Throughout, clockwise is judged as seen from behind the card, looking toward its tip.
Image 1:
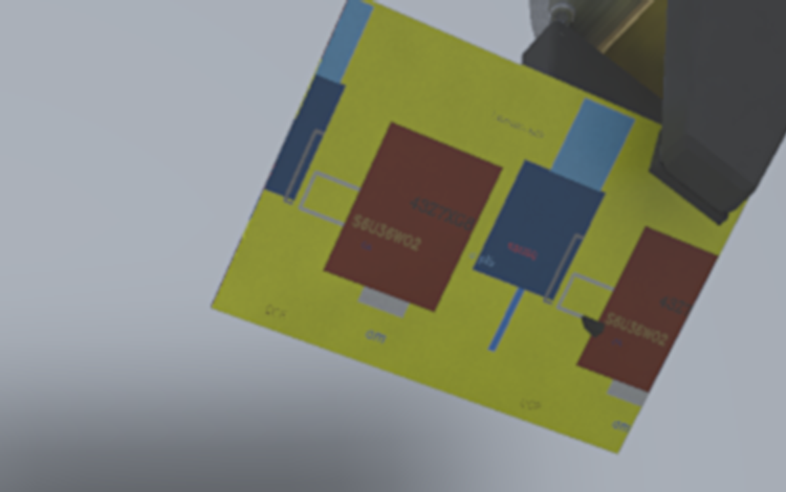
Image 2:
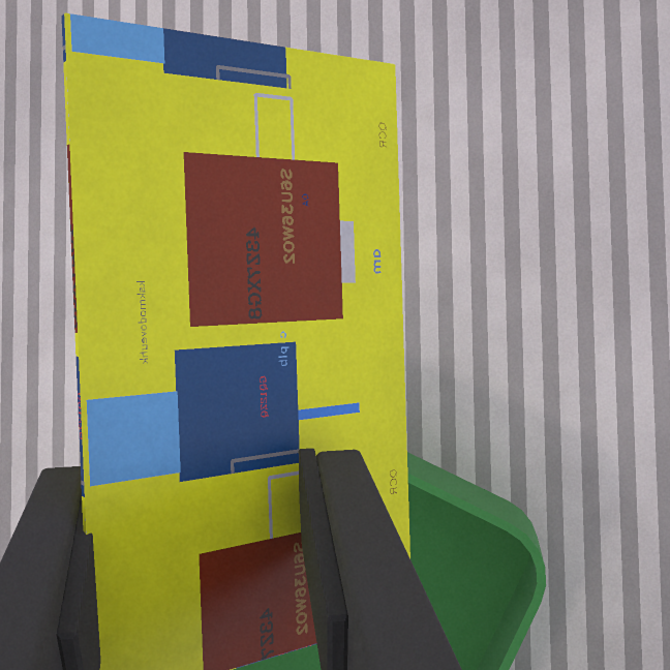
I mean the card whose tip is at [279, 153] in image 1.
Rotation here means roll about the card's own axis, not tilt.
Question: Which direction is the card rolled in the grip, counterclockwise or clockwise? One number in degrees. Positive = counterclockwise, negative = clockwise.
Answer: -32
